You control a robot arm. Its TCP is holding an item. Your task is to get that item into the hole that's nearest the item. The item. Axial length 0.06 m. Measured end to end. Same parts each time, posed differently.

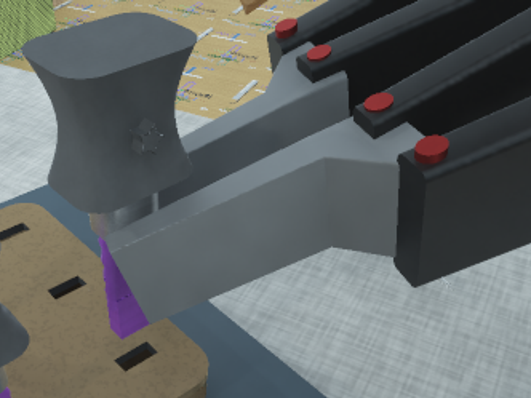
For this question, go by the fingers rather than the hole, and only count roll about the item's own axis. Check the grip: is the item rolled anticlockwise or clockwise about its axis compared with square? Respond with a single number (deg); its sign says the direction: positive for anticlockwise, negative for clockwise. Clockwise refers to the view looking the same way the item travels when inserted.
22
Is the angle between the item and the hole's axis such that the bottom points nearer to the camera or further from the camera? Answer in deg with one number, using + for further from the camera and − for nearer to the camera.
0
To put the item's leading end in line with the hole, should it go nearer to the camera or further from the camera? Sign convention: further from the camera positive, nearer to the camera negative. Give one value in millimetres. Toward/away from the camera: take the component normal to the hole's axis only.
0.2
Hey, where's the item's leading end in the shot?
[133, 325]
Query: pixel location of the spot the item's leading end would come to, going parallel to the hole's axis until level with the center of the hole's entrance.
[135, 356]

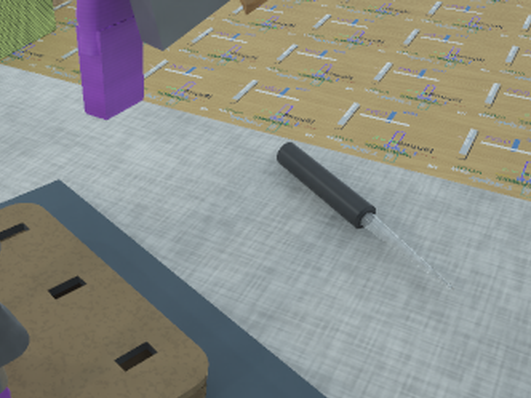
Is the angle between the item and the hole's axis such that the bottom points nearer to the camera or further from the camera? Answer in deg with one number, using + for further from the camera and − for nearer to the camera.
-3
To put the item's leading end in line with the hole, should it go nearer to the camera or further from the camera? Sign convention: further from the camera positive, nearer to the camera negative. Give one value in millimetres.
0.2
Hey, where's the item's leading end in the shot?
[115, 107]
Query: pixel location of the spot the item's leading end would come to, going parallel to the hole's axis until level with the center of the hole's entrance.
[135, 356]

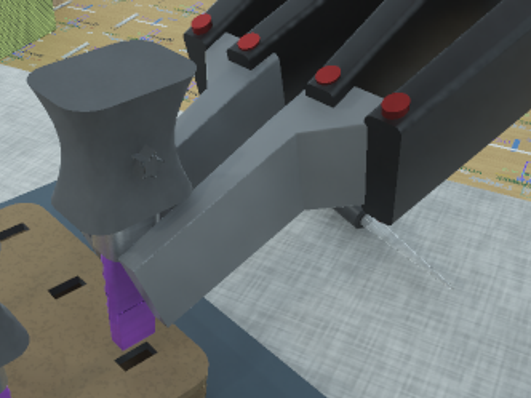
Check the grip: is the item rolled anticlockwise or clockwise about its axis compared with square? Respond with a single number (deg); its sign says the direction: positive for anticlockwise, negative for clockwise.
0
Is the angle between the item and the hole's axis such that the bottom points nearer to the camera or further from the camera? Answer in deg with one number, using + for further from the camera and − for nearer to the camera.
0
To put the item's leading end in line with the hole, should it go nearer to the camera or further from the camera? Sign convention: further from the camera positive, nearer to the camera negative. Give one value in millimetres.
0.1
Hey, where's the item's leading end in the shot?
[133, 336]
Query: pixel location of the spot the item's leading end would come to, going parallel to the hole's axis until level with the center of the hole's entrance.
[135, 356]

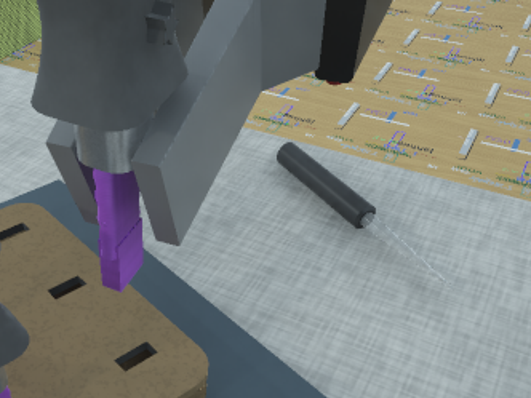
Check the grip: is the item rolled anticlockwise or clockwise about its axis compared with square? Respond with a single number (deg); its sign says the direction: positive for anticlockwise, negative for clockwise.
-1
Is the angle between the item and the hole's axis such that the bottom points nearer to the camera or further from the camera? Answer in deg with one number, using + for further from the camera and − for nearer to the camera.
3
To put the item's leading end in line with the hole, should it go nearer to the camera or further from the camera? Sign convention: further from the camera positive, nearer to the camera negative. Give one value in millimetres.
0.8
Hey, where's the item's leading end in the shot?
[123, 275]
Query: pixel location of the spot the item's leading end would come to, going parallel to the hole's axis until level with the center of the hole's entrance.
[131, 359]

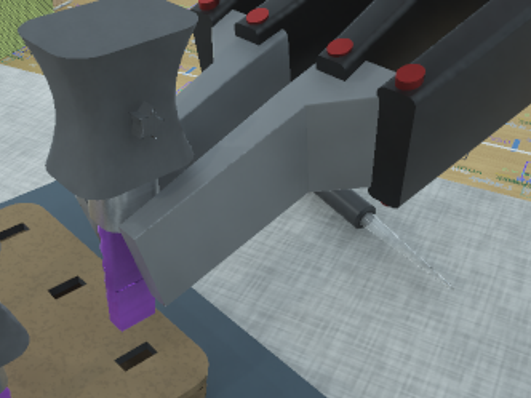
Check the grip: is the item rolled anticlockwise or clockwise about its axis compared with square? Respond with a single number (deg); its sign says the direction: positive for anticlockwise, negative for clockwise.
0
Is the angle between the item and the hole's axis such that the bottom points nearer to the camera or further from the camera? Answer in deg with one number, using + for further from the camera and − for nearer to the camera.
0
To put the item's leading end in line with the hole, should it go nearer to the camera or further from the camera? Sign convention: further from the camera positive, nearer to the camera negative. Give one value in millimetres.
0.0
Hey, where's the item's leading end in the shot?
[132, 317]
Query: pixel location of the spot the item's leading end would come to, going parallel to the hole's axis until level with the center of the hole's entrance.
[136, 356]

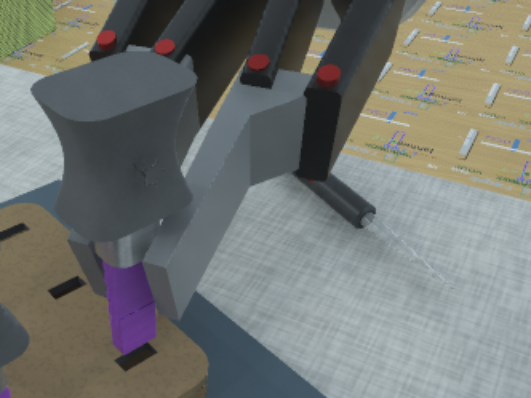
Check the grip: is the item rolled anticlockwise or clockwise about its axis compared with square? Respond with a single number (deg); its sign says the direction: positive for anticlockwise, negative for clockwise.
-27
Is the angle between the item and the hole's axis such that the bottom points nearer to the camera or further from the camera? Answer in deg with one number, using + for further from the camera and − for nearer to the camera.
0
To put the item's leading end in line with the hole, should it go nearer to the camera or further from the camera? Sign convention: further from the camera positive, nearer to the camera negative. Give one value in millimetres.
0.0
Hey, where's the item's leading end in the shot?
[134, 341]
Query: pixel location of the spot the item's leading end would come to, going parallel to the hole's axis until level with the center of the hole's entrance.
[136, 356]

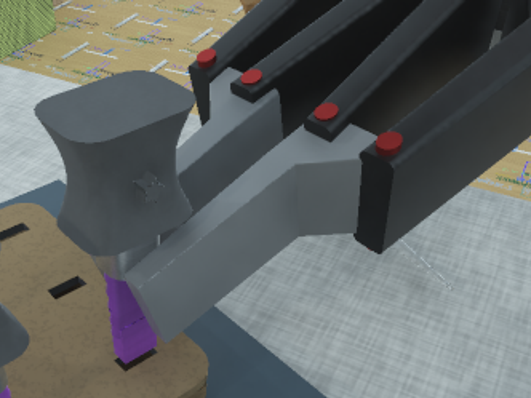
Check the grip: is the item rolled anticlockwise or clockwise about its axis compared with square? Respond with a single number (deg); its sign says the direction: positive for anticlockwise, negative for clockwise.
0
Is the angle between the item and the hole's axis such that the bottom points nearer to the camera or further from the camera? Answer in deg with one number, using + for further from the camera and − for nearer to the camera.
0
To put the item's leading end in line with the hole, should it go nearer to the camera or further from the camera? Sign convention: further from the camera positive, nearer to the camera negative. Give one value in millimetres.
0.2
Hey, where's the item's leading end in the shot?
[136, 350]
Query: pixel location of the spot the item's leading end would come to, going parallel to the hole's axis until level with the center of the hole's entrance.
[136, 356]

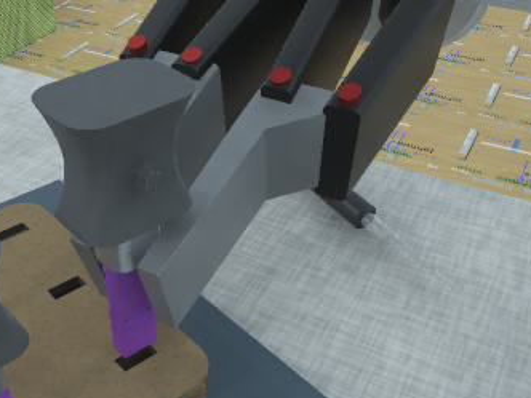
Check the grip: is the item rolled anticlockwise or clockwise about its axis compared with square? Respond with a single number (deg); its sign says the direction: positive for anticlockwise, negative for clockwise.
-19
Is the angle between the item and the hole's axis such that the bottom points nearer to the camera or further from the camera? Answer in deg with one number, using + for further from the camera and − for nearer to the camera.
0
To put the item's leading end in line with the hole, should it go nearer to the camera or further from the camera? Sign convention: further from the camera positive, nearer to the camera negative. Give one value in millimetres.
0.1
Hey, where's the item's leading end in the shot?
[135, 344]
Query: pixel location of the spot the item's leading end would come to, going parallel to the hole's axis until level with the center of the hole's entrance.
[136, 356]
